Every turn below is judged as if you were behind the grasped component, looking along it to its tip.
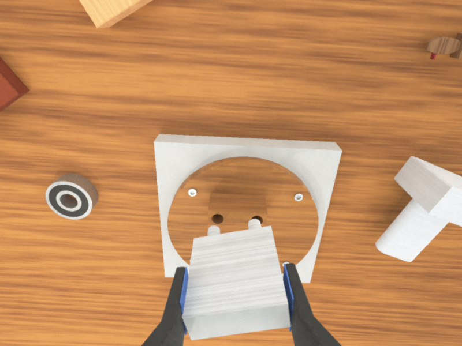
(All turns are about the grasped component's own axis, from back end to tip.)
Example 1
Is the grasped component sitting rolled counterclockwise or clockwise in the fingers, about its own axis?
counterclockwise

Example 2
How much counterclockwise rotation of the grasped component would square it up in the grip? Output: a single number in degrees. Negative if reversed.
-9
